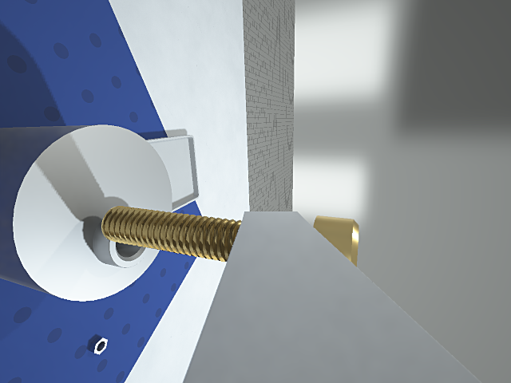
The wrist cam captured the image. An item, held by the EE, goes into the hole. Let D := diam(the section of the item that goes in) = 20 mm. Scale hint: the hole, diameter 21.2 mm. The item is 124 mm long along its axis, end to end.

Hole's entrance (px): (133, 239)
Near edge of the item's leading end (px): (102, 220)
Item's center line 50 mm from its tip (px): (193, 235)
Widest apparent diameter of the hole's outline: 37 px
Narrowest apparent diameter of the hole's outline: 26 px
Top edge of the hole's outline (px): (138, 222)
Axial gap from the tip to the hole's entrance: 0 mm
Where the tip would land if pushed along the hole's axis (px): (116, 223)

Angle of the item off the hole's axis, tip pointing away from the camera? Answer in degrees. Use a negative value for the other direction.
0

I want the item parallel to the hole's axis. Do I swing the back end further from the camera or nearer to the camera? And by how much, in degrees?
0°

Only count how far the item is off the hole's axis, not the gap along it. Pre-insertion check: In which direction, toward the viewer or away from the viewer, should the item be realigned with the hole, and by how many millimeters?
Away from the viewer, 15 mm

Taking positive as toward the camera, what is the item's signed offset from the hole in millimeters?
+15 mm
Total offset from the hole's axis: 17 mm
